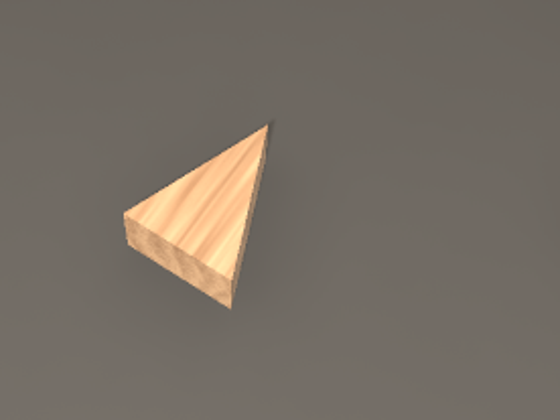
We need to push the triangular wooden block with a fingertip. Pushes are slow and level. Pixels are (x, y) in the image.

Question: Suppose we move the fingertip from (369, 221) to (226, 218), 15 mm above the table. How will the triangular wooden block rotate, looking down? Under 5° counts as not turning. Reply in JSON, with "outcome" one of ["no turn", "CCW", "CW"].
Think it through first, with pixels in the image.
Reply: In the image, it goes mostly left.
The center of mass is at (208, 220).
The push's line passes through the center of mass.
Pushing left, through the center of mass, slides it with almost no turn.
Answer: {"outcome": "no turn"}
